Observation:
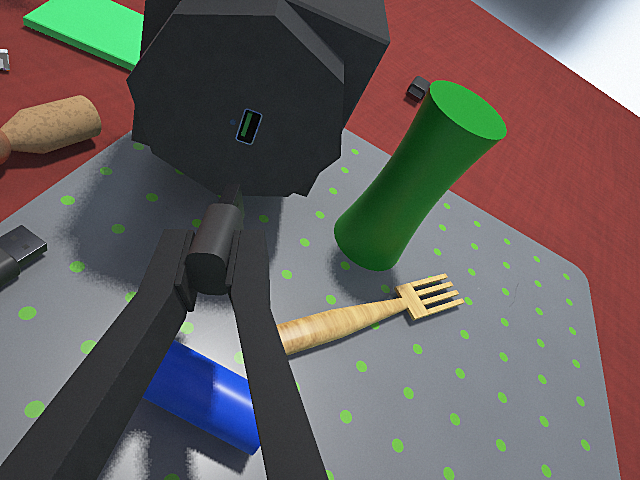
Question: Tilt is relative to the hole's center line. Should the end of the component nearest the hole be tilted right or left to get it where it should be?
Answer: left
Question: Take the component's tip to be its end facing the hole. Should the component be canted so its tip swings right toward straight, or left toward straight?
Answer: Left
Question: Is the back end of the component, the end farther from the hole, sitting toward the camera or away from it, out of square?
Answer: Toward the camera
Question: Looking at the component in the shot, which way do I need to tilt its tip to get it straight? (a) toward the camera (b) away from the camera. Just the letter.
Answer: a
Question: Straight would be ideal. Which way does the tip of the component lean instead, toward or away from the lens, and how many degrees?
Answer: Away from the lens, 6°
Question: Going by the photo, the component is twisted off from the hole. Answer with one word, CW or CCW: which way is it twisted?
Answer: CCW
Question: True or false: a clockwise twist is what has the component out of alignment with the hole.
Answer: False
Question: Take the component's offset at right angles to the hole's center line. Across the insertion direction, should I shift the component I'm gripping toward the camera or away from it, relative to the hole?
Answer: I should shift it toward the camera.
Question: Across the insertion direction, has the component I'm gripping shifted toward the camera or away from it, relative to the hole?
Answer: It has shifted away from the camera.
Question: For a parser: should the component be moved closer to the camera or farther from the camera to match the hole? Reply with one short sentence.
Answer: It should be moved closer to the camera.
